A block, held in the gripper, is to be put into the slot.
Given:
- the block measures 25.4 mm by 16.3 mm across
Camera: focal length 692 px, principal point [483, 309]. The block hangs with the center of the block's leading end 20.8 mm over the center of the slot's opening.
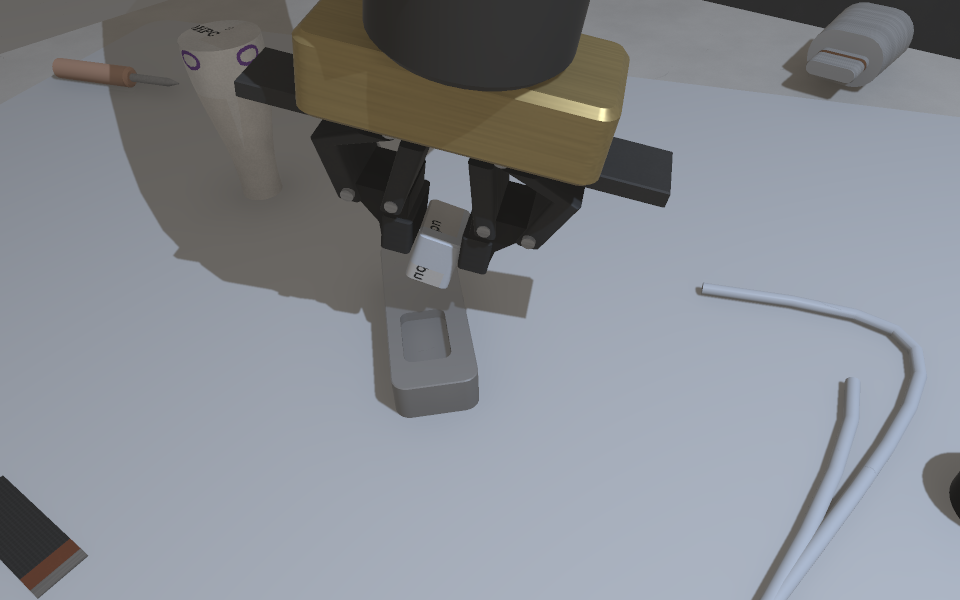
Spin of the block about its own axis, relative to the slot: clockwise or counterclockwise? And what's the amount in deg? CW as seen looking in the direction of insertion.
Clockwise, 16.6°
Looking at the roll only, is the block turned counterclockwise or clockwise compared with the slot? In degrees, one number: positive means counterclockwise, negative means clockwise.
-16.6
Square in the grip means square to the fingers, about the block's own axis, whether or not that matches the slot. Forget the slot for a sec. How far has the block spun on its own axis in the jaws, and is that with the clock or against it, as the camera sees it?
4.1 degrees against the clock
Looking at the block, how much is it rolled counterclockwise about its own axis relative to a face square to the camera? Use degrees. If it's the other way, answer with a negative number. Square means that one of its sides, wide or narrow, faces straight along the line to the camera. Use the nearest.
1.5
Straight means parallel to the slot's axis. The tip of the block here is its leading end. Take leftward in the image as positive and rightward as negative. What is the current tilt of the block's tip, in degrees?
19.7°
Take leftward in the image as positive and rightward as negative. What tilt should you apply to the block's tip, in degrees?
-19.7°
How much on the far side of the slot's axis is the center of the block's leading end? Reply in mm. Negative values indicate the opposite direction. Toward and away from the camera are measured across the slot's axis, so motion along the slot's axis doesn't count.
16.1
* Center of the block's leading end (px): [431, 264]
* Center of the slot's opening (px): [424, 334]
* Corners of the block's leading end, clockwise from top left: [418, 241], [454, 253], [444, 289], [406, 277]
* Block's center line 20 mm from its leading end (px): [445, 223]
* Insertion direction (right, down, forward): [0.02, 0.73, 0.68]
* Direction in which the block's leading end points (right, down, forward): [-0.32, 0.71, 0.63]
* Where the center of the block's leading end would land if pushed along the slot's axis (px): [435, 305]
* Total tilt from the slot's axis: 19.8°
